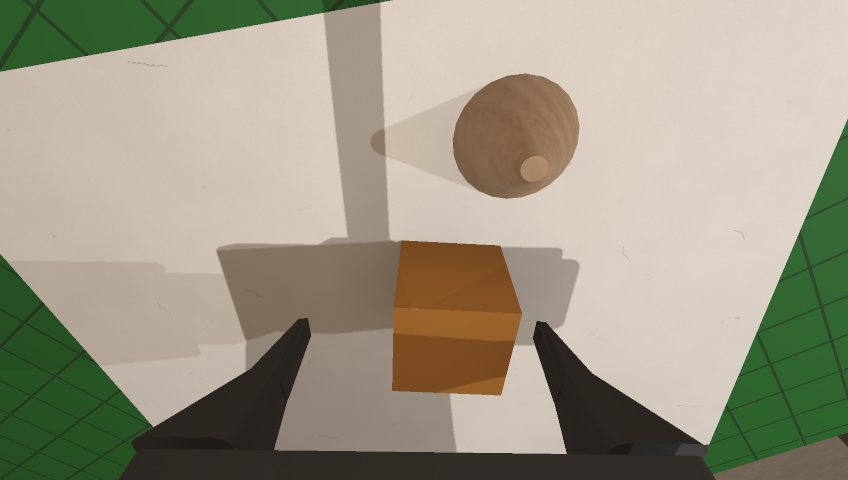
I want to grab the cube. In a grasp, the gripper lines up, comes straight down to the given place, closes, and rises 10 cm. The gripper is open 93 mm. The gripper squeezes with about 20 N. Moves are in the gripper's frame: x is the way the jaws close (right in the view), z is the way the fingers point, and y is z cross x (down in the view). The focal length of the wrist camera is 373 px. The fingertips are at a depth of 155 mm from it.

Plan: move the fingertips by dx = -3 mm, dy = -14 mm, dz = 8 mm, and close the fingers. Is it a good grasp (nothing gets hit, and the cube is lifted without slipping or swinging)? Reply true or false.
true

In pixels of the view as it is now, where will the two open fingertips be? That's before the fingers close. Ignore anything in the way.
(302, 287) and (527, 290)
